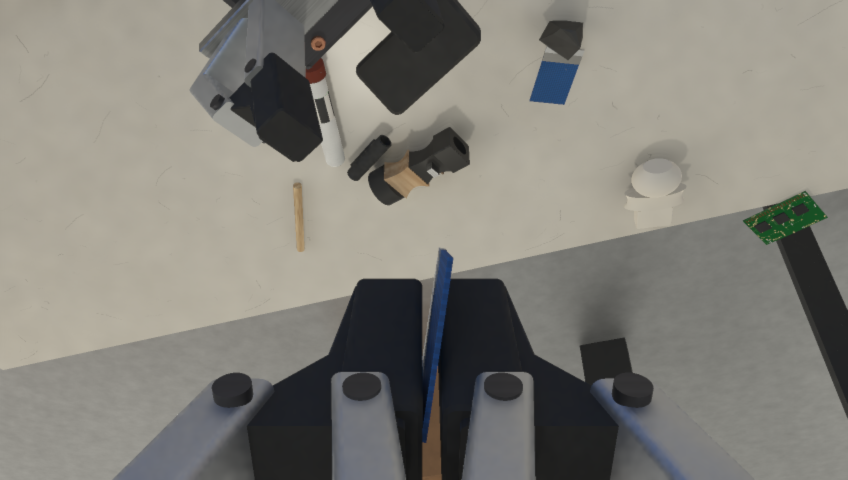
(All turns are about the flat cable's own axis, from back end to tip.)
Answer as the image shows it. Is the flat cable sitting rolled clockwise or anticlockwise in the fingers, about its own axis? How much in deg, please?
Clockwise, 8 degrees
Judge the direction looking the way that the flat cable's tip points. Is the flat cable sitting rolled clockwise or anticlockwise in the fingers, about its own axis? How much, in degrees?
Clockwise, 8 degrees
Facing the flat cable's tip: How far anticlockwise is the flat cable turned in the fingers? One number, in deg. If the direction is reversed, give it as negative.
8
